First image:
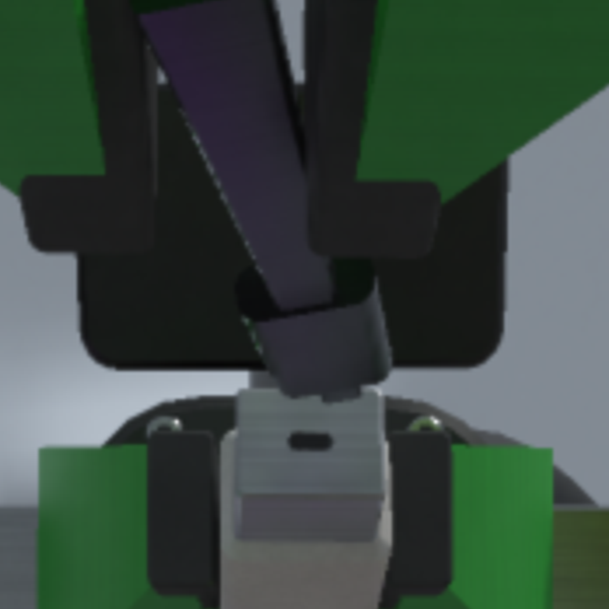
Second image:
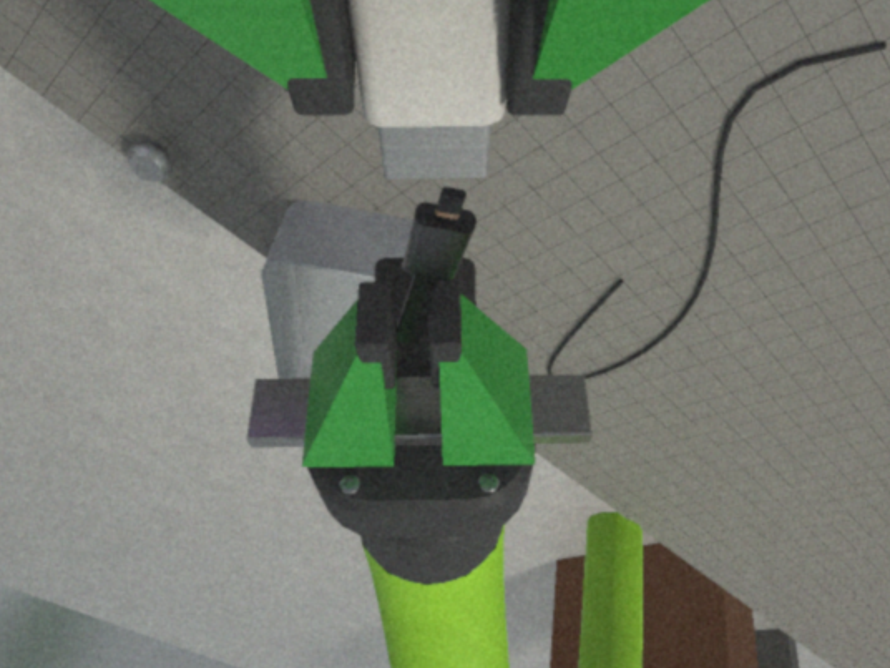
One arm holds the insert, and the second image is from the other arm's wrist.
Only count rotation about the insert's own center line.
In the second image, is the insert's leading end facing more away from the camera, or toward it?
toward
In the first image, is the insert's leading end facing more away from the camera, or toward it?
away
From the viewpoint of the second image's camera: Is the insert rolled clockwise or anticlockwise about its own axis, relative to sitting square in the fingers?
clockwise
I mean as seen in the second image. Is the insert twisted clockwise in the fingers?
yes
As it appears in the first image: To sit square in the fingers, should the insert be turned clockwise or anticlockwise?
clockwise
